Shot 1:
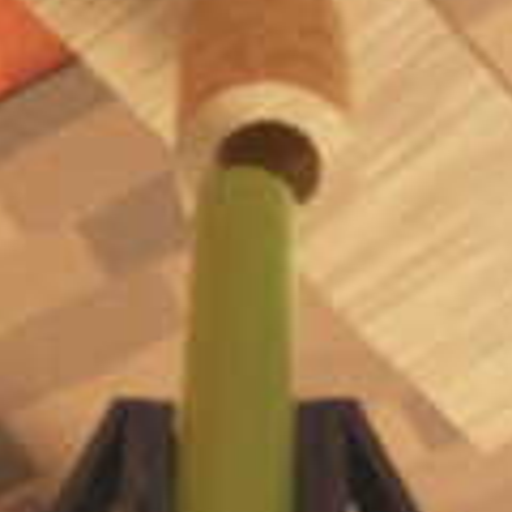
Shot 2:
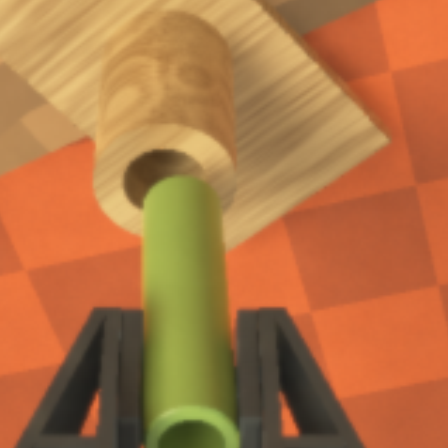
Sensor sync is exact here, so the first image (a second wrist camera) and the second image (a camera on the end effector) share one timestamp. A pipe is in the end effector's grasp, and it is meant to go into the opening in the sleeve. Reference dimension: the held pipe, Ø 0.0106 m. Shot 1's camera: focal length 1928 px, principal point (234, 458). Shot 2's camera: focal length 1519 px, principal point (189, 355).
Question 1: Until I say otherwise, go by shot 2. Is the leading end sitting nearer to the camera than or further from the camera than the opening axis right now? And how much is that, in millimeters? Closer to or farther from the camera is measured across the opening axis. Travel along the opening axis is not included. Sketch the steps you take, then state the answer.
Shot 2: leading end at (182, 210), opening at (165, 183)
Shot 1: leading end at (244, 209), opening at (267, 168)
Let g be the gap along the axis, d the offset away from shot 2's camera, and s the offset to the right in shot 2
s ≈ 2.4 mm
In shot 2 it looks 3.5 mm out along the axis: 0.6 g + 0.8 d - 0.01 s = 3.5
In shot 1 it looks 4.0 mm out along the axis: 0.49 g - 0.87 d - 0.04 s = 4.0
Solving: g = 6.9 mm, d = -0.8 mm
Final answer: nearer, 0.8 mm
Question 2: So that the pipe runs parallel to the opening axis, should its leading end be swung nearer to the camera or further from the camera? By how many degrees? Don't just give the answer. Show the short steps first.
If it were straight, the pipe would be seen about 38° from end-on
It's seen about 31° from end-on
Its tail end leans 38 - 31 = 7° nearer to the camera, so its leading end points further from the camera
Final answer: nearer, 7 degrees
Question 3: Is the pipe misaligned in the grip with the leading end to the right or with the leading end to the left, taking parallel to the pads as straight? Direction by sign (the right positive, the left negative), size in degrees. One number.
-1
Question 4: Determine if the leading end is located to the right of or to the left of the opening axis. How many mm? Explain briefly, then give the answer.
Leading end at (182, 210), opening at (165, 183)
Gap along the axis ≈ 6.9 mm
Pushed straight in, it lands at (182, 178)
Its miss has a component of 17.4 px to the right
Scale that way ≈ 7.3 px/mm
Offset = 17.4 / 7.3 = 2.4 mm
Final answer: right, 2.4 mm
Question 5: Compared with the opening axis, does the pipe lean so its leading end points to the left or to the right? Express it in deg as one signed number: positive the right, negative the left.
-1
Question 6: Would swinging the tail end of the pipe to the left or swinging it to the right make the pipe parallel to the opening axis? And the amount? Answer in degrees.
left, 1 degree
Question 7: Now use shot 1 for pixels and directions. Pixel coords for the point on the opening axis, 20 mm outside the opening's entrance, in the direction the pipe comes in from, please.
(269, 271)
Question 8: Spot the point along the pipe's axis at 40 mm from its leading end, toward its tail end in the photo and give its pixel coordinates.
(234, 488)
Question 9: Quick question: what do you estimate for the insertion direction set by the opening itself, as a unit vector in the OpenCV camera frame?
[0.00, -0.62, 0.79]
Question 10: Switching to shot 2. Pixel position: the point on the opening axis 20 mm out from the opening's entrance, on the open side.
(163, 278)
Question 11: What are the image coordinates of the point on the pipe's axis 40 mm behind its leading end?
(189, 395)
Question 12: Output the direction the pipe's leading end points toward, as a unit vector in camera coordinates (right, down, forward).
[-0.02, -0.60, 0.80]
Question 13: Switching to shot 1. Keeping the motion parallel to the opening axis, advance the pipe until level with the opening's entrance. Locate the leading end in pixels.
(244, 175)
